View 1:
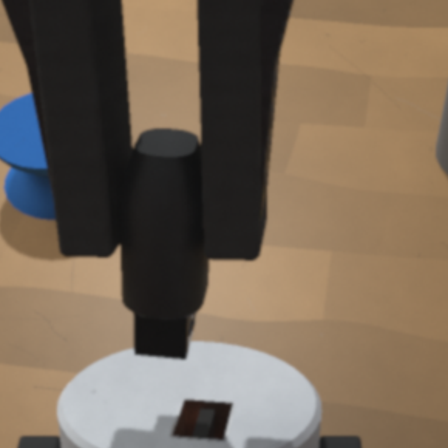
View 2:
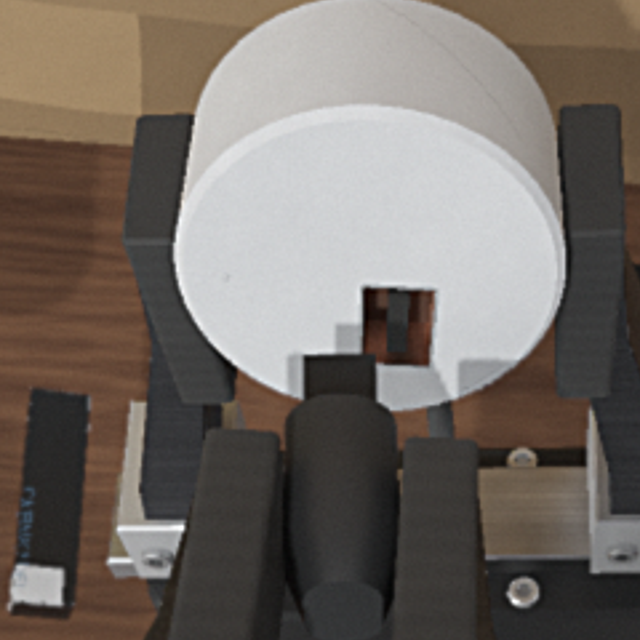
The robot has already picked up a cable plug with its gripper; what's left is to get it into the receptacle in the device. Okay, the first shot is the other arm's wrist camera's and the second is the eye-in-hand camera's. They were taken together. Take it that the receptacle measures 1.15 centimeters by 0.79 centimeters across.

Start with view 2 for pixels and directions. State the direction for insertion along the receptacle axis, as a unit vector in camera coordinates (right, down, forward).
[-0.01, -0.80, 0.60]
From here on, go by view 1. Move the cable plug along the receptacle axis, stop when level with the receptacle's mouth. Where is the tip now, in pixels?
(168, 409)
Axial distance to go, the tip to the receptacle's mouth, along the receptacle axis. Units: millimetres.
12 mm
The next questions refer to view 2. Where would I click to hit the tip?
(340, 388)
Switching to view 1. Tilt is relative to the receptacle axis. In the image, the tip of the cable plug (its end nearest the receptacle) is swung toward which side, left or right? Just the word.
left
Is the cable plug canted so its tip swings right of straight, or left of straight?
Left
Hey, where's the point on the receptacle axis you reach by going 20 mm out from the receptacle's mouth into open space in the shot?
(202, 296)
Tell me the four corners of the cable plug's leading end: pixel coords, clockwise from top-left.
(146, 318), (195, 323), (186, 361), (133, 355)
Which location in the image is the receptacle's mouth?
(203, 419)
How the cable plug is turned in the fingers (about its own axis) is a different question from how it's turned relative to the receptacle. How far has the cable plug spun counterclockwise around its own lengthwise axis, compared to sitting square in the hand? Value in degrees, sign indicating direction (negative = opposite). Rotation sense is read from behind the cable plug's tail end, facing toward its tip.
0
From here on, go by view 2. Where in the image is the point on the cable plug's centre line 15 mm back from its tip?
(342, 500)
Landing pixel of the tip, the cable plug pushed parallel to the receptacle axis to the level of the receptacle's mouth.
(345, 311)
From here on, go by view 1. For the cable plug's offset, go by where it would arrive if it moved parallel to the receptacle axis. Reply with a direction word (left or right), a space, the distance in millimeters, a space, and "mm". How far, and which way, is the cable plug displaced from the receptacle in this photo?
left 5 mm
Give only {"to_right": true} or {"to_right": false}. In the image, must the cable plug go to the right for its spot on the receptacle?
{"to_right": true}
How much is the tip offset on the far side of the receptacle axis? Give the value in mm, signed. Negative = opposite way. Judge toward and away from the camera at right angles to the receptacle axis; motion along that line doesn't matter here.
3
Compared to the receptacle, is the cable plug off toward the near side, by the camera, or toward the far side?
Toward the far side, 3 mm.
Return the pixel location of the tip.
(165, 339)
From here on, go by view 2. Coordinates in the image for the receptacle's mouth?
(397, 327)
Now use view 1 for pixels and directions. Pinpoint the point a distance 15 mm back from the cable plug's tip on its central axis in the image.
(166, 243)
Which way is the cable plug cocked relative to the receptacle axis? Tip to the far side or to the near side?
Far side
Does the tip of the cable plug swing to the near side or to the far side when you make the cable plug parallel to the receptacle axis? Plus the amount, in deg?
Near side, 4°
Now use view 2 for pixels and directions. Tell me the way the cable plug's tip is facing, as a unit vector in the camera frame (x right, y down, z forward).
[-0.05, -0.84, 0.54]
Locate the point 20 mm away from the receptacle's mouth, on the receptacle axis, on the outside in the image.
(394, 458)
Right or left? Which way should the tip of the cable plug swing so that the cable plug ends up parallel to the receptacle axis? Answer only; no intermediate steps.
Right
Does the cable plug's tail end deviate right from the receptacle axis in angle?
Yes
